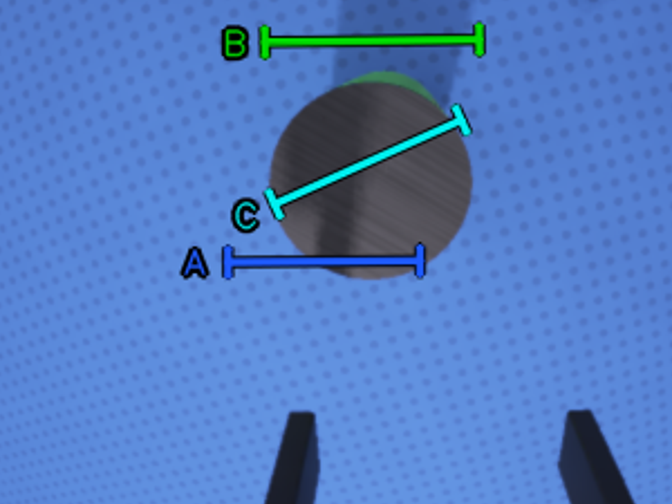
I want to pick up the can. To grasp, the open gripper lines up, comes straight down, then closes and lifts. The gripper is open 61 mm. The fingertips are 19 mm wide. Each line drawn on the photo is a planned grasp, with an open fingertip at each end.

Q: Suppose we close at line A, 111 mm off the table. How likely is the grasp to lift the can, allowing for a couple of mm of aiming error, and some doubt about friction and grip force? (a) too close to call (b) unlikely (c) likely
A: b
